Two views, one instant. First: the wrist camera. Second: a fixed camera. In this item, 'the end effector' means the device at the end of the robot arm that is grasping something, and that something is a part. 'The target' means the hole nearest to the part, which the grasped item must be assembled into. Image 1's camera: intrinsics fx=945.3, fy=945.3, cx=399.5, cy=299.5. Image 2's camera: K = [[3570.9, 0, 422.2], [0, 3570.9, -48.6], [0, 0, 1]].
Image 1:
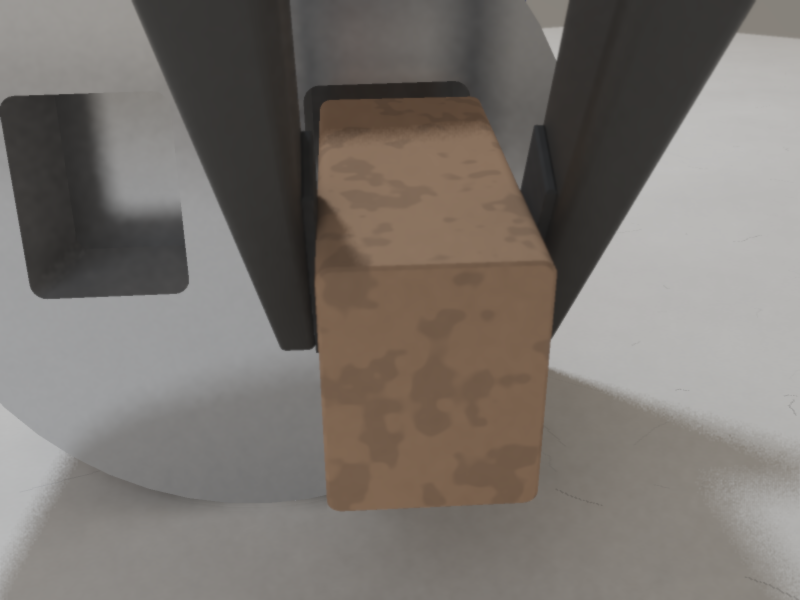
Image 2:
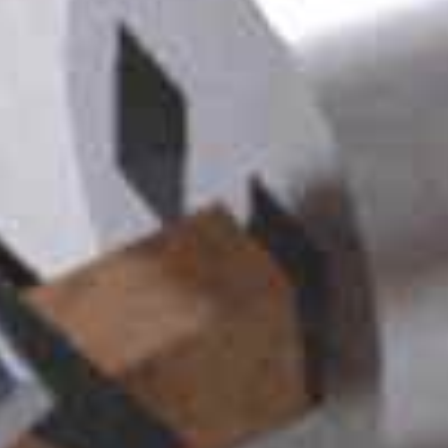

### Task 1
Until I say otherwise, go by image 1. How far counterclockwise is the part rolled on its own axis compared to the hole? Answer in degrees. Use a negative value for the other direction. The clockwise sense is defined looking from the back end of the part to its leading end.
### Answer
-1
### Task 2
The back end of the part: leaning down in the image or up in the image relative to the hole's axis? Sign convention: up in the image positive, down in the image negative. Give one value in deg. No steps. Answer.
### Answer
-9
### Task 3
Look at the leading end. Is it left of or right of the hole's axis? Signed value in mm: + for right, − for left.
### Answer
1.3
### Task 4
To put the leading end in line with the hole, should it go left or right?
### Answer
Left
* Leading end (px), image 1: (401, 195)
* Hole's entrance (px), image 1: (389, 188)
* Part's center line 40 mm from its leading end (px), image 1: (430, 368)
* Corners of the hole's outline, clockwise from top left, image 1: (302, 86), (470, 80), (470, 281), (314, 288)
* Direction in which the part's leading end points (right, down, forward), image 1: [-0.06, -0.49, 0.87]
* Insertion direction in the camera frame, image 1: [-0.05, -0.35, 0.94]
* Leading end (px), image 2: (265, 307)
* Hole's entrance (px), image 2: (285, 293)
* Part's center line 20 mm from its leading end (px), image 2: (130, 373)
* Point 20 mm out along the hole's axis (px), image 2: (150, 339)
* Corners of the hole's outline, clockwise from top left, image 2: (249, 167), (331, 261), (320, 418), (242, 323)
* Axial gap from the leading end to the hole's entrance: 3.8 mm
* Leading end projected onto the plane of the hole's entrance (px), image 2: (290, 299)
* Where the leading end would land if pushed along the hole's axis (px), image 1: (399, 187)
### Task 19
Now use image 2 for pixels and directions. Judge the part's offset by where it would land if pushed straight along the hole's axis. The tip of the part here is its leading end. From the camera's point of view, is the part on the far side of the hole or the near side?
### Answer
The near side
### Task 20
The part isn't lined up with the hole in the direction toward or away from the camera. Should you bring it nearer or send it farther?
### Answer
Farther
